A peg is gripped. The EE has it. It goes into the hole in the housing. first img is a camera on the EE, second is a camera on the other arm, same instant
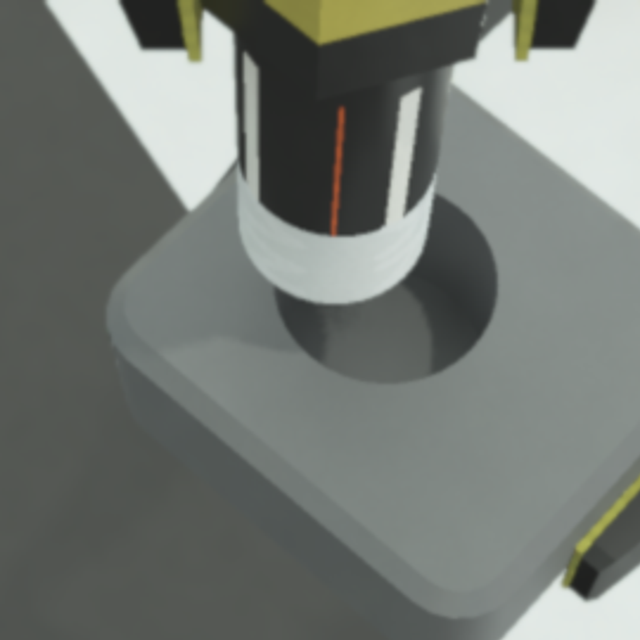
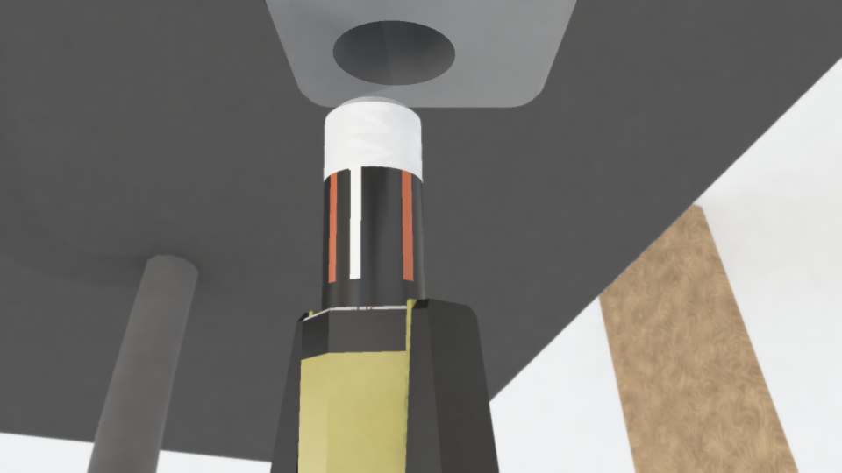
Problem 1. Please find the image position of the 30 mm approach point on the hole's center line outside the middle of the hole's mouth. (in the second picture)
[392, 216]
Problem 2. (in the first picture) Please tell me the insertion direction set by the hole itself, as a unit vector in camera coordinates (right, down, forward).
[-0.03, 0.29, 0.96]
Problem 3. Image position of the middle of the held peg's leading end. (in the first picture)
[332, 230]
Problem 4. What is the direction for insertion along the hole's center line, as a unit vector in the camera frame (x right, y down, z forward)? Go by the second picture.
[0.00, -0.97, 0.26]
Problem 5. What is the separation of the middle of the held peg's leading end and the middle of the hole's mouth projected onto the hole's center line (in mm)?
10 mm
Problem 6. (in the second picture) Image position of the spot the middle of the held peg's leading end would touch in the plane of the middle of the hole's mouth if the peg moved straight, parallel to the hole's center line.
[374, 66]
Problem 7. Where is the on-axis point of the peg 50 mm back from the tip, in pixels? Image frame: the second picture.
[373, 399]
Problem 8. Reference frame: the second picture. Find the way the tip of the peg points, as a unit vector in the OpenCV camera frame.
[-0.02, -0.96, 0.27]
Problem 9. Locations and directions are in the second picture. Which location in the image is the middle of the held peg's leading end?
[373, 114]
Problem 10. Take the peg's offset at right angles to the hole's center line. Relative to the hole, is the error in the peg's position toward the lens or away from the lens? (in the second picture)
Away from the lens
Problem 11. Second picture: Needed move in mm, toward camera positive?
4 mm
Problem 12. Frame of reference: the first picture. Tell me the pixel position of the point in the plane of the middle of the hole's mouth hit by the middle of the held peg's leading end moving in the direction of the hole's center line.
[331, 281]
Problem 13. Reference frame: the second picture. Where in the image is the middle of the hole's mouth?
[394, 55]
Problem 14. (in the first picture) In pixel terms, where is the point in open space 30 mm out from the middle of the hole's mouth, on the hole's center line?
[398, 99]
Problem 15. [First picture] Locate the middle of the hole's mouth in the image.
[385, 280]
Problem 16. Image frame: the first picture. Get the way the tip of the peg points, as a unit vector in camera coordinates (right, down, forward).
[-0.06, 0.29, 0.96]
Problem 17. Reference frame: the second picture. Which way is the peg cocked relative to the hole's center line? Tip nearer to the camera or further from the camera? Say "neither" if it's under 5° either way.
neither
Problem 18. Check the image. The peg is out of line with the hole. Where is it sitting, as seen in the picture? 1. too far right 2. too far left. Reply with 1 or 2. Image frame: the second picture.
2
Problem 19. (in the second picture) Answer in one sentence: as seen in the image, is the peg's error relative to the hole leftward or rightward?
Its error is leftward.
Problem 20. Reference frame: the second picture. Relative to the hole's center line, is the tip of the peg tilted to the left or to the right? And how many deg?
Left, 1°
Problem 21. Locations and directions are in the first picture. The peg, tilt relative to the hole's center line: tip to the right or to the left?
Left
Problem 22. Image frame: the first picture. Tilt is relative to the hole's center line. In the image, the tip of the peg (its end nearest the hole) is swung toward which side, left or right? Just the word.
left
